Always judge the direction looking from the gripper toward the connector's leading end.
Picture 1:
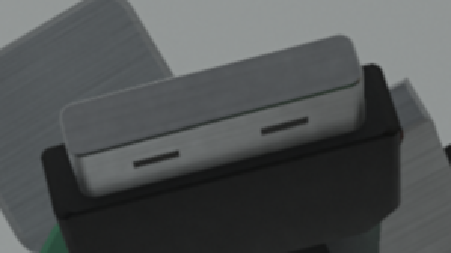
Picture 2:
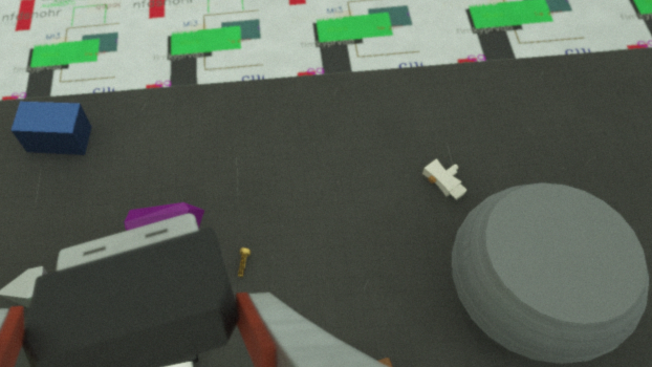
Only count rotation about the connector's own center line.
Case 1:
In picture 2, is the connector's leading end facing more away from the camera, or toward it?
Away

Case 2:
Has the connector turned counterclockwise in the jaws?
Yes
